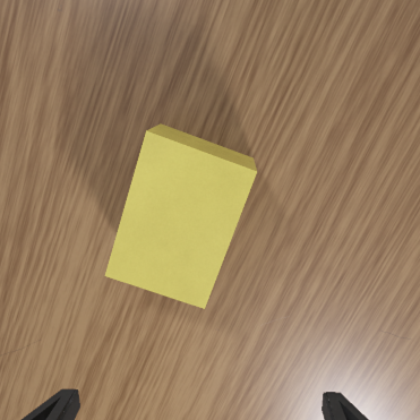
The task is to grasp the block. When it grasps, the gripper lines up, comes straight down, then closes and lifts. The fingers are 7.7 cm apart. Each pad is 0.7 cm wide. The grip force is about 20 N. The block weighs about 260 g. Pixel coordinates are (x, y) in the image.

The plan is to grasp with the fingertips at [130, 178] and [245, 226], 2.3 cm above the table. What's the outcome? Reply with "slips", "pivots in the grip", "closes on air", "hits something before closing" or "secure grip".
secure grip
